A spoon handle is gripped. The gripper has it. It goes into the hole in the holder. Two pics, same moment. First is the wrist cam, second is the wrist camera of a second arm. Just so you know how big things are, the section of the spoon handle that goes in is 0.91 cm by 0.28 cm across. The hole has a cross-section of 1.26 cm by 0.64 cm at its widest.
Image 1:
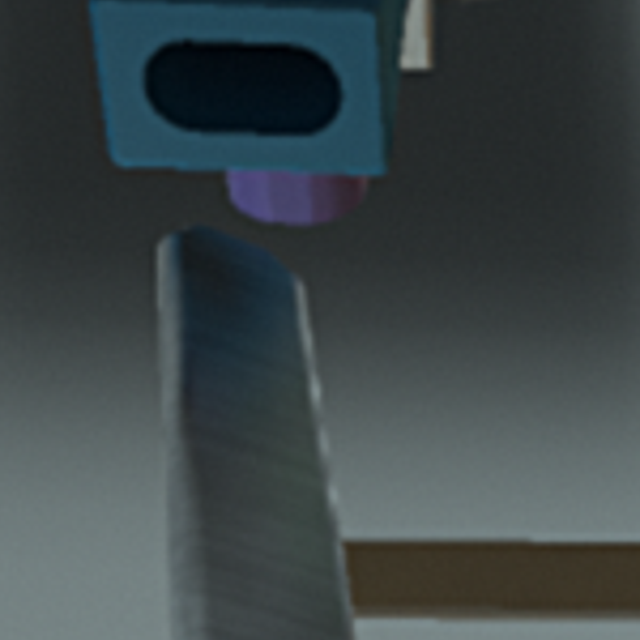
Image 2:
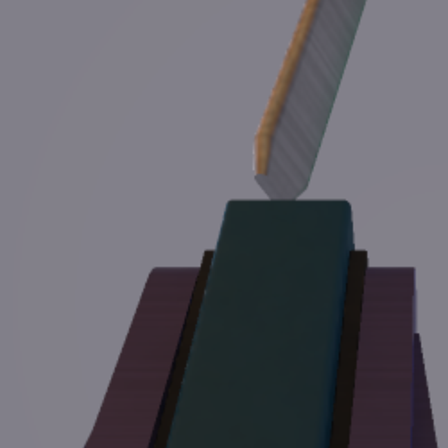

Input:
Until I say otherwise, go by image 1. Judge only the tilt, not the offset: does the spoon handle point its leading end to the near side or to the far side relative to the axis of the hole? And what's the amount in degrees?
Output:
Far side, 10°

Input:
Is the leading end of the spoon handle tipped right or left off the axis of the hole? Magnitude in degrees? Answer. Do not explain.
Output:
Left, 6°

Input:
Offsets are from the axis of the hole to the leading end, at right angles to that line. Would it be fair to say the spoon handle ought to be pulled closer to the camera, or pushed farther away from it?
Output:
pulled

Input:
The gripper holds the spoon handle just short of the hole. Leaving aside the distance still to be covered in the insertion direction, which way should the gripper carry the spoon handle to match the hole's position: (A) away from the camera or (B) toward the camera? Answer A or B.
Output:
B

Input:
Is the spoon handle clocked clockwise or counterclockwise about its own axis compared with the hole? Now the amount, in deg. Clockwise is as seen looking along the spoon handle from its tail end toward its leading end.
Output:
Clockwise, 24°

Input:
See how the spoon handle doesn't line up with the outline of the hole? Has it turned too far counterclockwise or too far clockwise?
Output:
clockwise

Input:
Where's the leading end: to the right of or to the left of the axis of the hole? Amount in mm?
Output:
Right, 1.1 mm
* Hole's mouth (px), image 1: x=243, y=88
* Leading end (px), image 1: x=229, y=249
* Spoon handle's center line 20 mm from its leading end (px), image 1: x=242, y=388
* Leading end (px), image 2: x=271, y=191
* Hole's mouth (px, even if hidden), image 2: x=297, y=268
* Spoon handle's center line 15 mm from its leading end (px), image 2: x=303, y=99
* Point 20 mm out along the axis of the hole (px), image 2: x=316, y=150
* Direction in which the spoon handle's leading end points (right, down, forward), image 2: [-0.14, 0.79, -0.60]
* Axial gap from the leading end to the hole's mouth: 12.5 mm
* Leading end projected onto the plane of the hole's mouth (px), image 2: x=256, y=268
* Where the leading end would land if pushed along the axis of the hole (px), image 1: x=249, y=149

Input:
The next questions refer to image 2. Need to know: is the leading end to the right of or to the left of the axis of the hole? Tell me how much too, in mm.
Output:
Left, 4.0 mm

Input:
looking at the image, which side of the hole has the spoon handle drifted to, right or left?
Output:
left
